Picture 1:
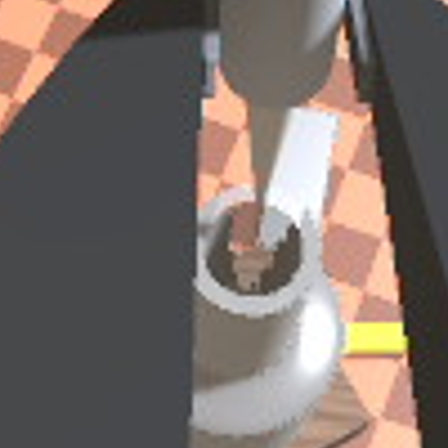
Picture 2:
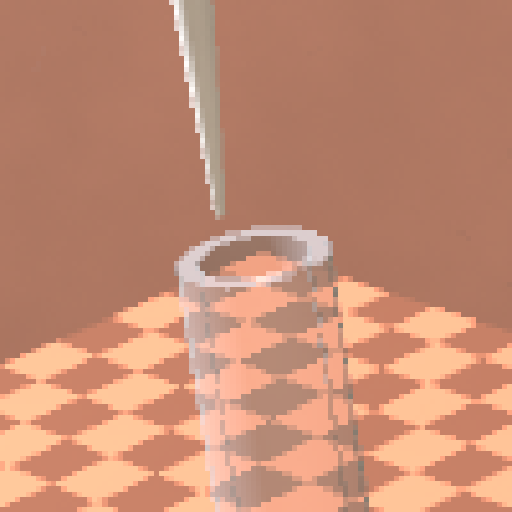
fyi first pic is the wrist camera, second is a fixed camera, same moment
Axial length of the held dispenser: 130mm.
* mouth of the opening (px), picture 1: [253, 248]
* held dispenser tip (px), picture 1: [260, 198]
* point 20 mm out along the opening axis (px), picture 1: [260, 212]
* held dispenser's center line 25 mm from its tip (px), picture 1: [266, 143]
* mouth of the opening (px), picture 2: [253, 256]
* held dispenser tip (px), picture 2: [220, 214]
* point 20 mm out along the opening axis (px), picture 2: [233, 126]
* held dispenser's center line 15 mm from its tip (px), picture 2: [207, 115]
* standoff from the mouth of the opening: 8.9 mm
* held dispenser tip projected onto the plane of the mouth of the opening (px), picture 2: [229, 272]
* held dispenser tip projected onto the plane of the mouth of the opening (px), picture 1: [256, 215]
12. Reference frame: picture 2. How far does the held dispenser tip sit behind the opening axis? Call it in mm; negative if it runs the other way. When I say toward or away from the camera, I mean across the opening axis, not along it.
-4.4
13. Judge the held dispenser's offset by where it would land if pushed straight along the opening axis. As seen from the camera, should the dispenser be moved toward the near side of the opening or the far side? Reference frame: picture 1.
near
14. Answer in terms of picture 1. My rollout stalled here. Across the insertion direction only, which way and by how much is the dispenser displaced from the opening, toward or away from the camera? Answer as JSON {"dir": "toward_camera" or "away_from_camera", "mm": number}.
{"dir": "away_from_camera", "mm": 5.7}
